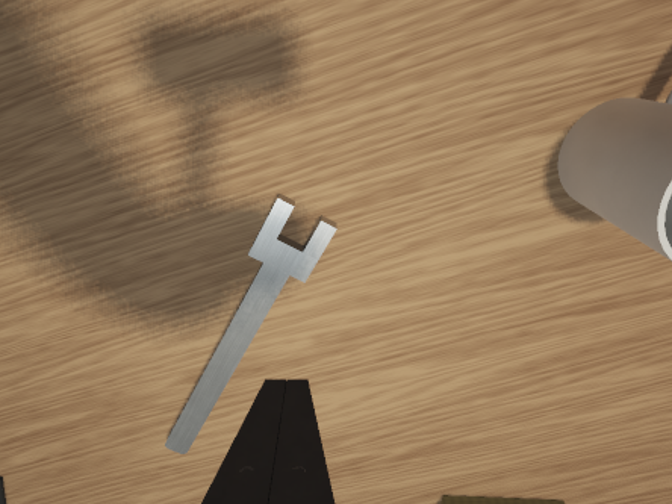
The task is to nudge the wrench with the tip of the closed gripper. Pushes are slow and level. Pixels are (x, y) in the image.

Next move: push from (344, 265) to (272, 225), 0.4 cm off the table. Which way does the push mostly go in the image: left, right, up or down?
left

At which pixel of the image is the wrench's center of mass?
(240, 332)

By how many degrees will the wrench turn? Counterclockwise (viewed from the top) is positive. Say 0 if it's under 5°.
18
